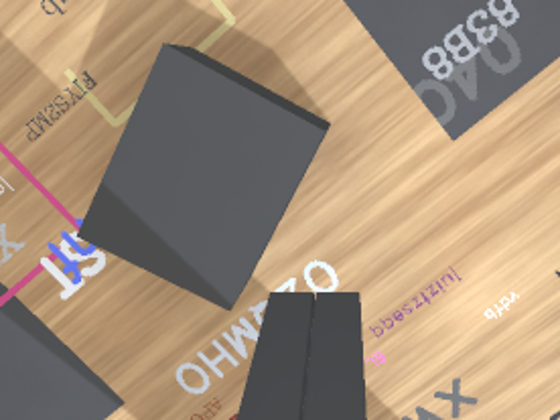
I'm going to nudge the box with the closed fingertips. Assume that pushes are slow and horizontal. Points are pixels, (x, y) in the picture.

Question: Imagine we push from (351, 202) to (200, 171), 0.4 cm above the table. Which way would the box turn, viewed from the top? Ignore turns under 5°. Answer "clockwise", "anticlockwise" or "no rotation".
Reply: no rotation
